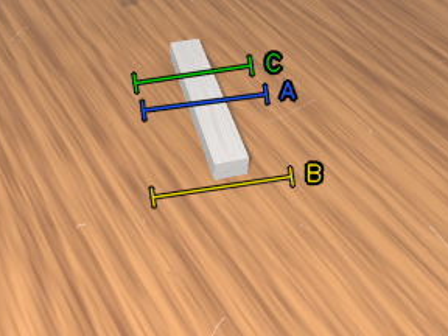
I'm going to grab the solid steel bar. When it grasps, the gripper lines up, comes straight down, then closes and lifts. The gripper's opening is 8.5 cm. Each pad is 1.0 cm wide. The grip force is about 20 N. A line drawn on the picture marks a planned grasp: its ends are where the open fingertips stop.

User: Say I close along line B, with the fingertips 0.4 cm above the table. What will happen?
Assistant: The fingers miss it, and close on air.
